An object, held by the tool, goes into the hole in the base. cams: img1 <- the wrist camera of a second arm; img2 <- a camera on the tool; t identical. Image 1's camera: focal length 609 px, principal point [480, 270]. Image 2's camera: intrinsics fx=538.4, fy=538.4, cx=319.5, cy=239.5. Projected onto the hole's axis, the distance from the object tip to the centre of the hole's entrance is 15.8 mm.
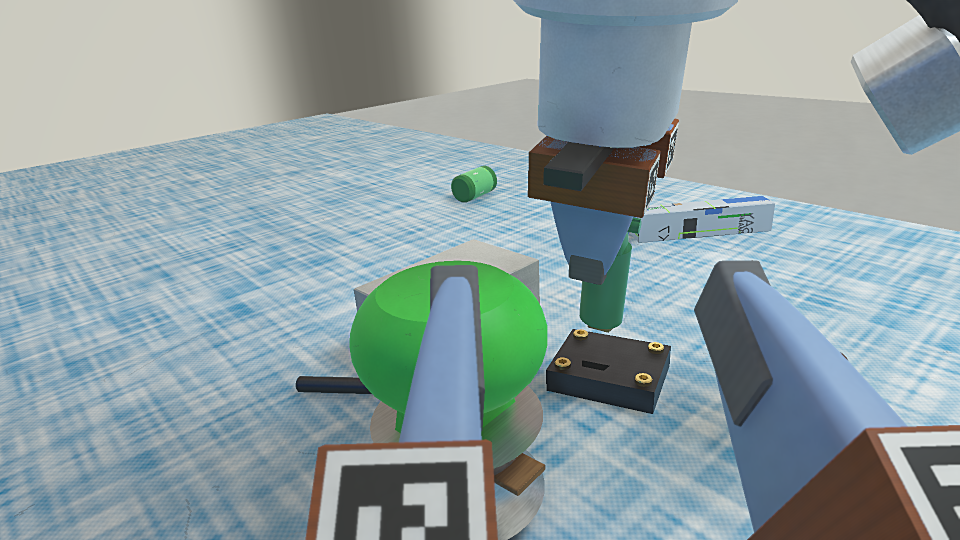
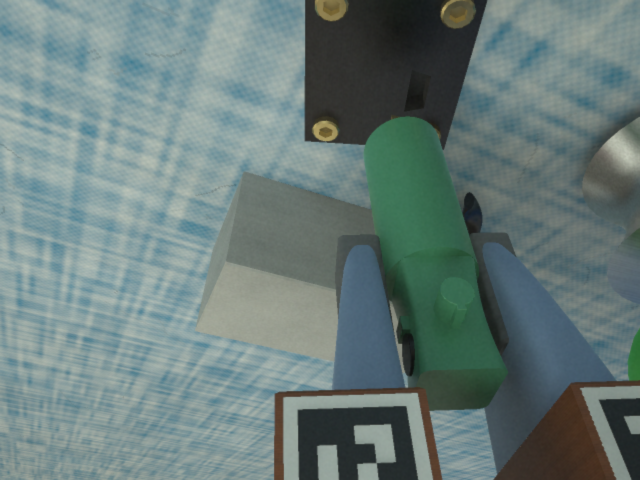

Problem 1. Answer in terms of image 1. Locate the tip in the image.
[599, 327]

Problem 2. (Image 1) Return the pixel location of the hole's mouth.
[594, 365]

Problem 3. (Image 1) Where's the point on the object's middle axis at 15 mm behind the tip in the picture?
[602, 297]

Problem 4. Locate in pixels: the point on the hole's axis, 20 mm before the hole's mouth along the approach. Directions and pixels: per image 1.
[595, 324]

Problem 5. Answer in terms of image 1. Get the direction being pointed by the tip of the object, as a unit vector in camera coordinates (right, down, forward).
[0.02, 0.85, 0.53]

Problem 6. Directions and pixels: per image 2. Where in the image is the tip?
[397, 135]

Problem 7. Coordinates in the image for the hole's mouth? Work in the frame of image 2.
[417, 92]

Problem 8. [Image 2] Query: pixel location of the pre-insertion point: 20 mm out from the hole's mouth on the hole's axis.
[421, 152]

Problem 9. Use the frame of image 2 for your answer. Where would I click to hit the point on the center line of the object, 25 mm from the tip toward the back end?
[416, 219]

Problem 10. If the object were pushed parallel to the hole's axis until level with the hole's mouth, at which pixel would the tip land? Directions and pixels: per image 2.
[396, 89]

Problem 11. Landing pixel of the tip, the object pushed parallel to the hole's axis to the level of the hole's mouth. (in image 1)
[598, 359]

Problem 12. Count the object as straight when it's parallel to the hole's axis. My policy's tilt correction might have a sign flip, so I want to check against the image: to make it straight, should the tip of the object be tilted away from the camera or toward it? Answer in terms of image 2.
The tip should be tilted toward the camera.

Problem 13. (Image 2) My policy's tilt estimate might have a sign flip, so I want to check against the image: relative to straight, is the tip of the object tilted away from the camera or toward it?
The tip is tilted away from the camera.

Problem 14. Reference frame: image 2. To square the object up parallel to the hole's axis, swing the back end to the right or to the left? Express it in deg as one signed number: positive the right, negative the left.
-7.1

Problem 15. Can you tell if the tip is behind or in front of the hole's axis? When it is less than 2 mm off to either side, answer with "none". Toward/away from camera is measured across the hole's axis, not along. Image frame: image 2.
none

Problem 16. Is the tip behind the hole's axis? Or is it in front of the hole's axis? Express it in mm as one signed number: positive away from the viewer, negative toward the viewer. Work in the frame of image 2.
-1

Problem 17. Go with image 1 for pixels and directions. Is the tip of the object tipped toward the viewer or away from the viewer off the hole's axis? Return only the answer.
away
